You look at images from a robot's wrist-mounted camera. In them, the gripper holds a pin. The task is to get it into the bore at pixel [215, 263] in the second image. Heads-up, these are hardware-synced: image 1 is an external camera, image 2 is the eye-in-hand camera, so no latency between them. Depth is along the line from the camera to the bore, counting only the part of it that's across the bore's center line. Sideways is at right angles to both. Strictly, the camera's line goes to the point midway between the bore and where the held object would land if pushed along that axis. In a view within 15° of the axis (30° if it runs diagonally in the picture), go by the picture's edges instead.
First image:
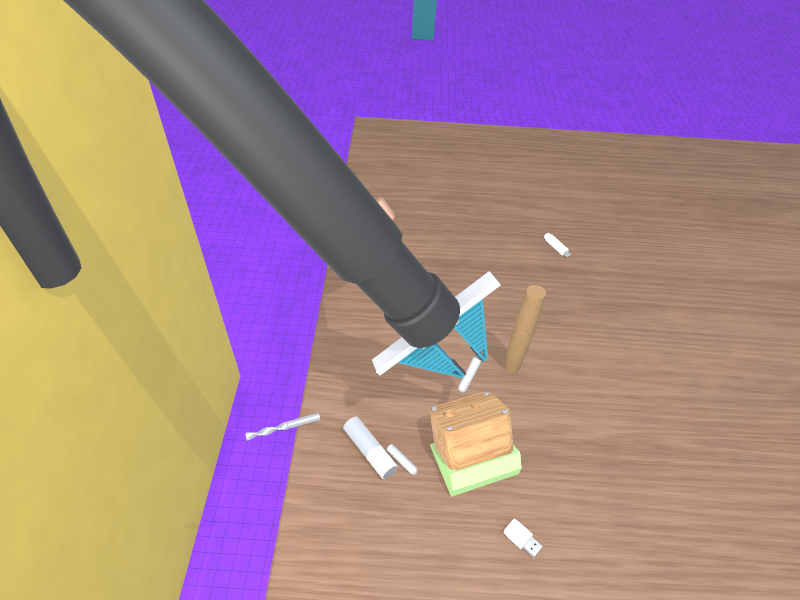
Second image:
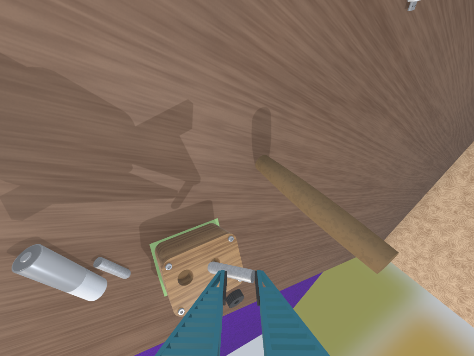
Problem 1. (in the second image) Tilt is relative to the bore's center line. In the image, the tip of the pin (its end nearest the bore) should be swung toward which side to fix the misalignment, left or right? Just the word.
right
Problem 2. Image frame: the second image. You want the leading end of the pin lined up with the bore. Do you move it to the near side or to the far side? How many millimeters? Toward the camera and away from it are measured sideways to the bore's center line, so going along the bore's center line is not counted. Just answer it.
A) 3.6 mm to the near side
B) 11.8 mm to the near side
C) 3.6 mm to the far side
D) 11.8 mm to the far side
D
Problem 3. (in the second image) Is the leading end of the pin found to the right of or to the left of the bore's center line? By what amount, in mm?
left, 5.4 mm
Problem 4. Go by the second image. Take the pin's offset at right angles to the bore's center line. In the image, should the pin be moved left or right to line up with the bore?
Right
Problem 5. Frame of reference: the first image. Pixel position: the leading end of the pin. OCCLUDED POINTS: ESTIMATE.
[460, 391]
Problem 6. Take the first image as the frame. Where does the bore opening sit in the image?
[475, 405]
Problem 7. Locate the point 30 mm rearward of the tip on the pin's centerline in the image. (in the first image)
[474, 364]
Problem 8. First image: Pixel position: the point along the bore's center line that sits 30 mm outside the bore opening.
[472, 377]
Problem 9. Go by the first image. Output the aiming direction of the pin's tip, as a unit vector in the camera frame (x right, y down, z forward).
[-0.41, 0.88, 0.22]
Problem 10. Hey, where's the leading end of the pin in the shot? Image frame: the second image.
[208, 266]
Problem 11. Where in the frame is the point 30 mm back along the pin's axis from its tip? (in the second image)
[243, 274]
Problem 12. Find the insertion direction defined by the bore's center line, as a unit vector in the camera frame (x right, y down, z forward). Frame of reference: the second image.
[-0.47, -0.03, 0.88]
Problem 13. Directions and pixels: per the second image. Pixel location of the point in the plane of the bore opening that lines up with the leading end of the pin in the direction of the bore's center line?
[202, 259]
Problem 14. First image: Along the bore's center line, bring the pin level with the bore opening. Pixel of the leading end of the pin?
[462, 404]
